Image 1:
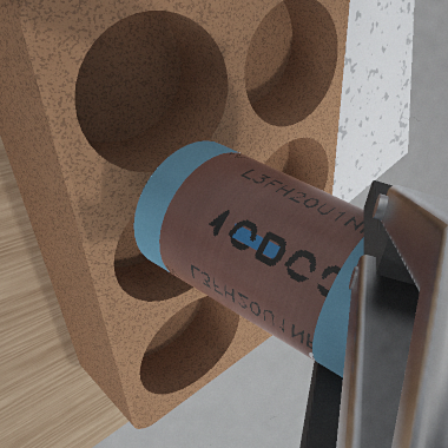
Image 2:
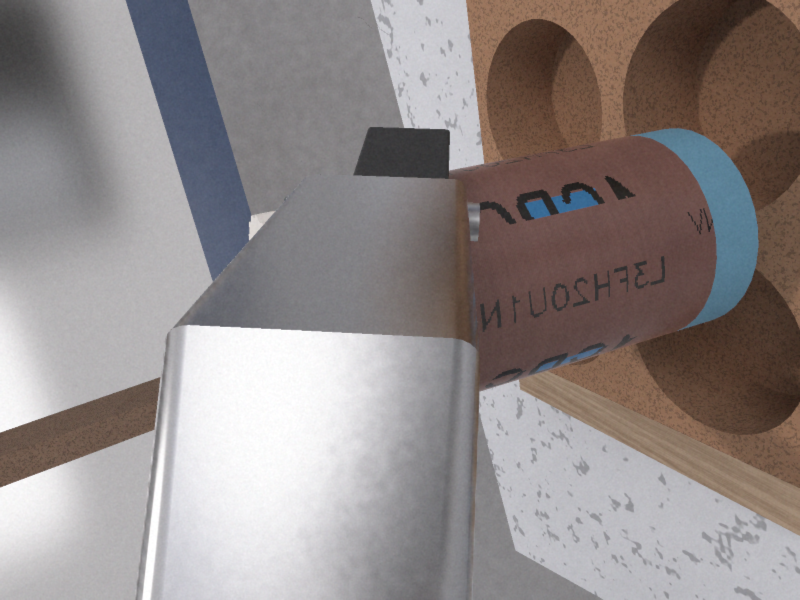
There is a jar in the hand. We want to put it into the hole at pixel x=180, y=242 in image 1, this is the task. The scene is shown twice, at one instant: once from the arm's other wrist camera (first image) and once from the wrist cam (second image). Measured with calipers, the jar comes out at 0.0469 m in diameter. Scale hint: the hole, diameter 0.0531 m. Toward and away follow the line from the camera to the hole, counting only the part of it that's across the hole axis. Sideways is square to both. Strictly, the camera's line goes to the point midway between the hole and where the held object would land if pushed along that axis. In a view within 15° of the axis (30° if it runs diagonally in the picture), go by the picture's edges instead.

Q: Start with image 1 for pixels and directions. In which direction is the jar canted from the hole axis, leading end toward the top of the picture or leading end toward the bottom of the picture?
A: Down

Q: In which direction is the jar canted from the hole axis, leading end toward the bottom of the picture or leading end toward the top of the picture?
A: Down

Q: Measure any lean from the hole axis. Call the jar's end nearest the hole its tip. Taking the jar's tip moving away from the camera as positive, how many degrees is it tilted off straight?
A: -6°

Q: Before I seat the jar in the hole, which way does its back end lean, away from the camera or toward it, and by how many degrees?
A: Away from the camera, by 6 degrees.

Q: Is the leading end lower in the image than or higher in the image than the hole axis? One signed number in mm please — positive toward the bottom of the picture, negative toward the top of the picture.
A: -13.6

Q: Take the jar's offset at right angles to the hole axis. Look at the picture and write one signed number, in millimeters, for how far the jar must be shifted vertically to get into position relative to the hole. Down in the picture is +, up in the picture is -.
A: +13.6 mm

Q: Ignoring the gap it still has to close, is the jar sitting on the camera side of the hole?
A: Yes
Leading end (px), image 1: (187, 201)
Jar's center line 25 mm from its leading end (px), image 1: (241, 230)
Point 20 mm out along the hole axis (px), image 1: (212, 267)
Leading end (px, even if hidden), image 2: (684, 225)
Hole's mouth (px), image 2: (708, 109)
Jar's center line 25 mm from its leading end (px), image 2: (598, 247)
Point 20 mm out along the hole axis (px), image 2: (649, 126)
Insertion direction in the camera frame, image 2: [0.85, -0.30, 0.43]
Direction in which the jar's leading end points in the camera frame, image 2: [0.92, -0.23, 0.31]
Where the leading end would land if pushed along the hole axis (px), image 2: (713, 214)
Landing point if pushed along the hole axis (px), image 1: (170, 189)

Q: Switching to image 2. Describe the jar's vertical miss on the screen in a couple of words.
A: Too far down
